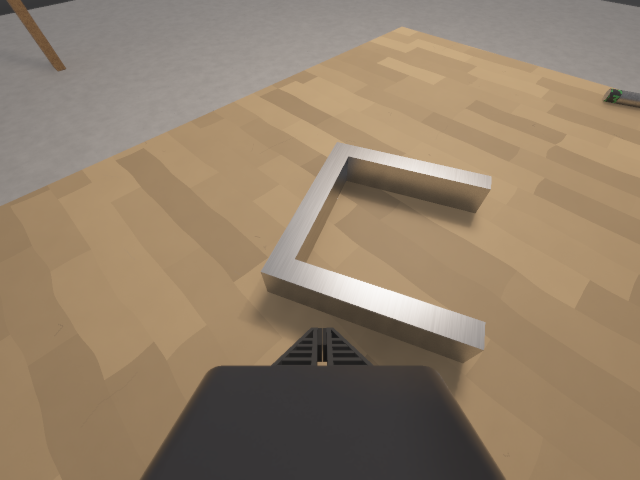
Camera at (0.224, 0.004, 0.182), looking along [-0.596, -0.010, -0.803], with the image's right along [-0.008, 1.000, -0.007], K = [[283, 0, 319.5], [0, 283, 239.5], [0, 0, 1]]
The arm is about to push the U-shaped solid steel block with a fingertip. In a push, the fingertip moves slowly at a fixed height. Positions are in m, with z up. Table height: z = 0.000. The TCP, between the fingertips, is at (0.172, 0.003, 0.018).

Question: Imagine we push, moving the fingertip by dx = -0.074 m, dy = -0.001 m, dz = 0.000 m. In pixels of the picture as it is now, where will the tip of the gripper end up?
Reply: (320, 234)

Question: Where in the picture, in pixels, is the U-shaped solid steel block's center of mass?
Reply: (364, 223)

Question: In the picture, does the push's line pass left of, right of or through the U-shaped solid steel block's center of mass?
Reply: Left of it

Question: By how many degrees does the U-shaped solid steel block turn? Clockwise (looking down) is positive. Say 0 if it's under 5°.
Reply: 13
